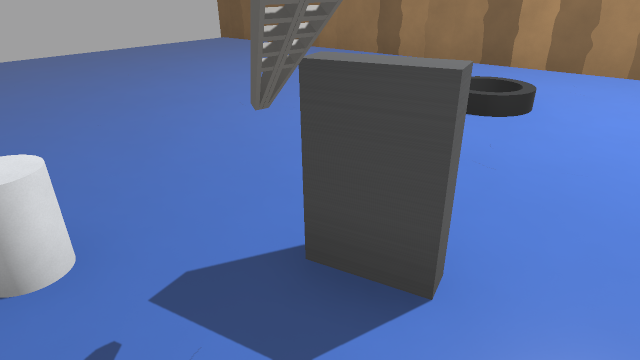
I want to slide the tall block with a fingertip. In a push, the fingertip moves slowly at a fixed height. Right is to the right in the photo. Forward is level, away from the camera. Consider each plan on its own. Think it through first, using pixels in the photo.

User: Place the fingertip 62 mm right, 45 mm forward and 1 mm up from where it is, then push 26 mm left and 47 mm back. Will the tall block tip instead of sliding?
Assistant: Center of mass: (376, 175)
Path: (401, 76) to (355, 102)
The push is 93 mm up, and the edge of the base is 10 mm past the center of mass.
Tipping takes table friction over about 0.1, and most tables have more.
Answer: Yes

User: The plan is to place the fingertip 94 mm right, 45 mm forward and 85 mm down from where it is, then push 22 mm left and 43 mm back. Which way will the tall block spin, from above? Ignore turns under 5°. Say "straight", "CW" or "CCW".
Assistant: Center of mass: (376, 175)
Path: (446, 229) to (426, 279)
Looking along the push, its line passes 29 mm left of the center of mass.
Pushing on the left turns it clockwise.
Answer: CW

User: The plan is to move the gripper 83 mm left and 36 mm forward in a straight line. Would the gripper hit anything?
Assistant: Path of the gripper's tip: (259, 105) to (89, 87)
Height above the table: 92 mm to 92 mm
Nothing is in the way.
Answer: No.

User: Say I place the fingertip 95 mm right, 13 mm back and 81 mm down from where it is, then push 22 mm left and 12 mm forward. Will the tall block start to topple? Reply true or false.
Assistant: Center of mass: (376, 175)
Path: (486, 291) to (430, 274)
The push is 11 mm up, and the edge of the base is 35 mm past the center of mass.
Tipping takes table friction over about 3.2, and most tables have less.
Answer: false
